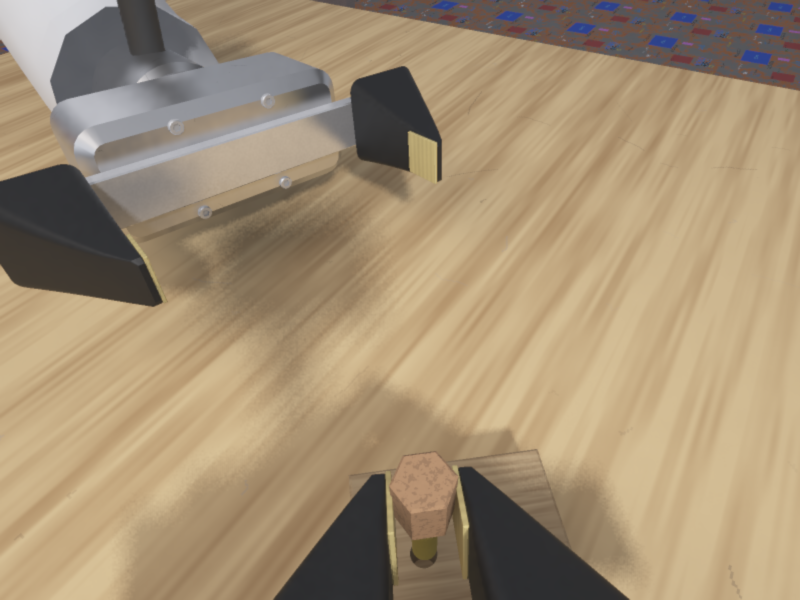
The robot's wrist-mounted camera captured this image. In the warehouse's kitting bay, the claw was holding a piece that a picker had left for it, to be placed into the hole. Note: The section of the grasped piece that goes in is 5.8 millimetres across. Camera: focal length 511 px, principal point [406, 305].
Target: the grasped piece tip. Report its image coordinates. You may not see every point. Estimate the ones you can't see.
[424, 546]
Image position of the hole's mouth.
[423, 553]
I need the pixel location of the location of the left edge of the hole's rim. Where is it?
[410, 553]
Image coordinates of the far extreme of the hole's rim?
[423, 539]
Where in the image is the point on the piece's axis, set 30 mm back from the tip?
[424, 490]
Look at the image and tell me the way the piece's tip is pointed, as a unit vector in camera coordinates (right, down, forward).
[0.03, 0.69, 0.72]
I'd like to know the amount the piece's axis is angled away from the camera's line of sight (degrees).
19°
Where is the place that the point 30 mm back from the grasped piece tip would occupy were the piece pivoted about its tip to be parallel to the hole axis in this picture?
[424, 490]
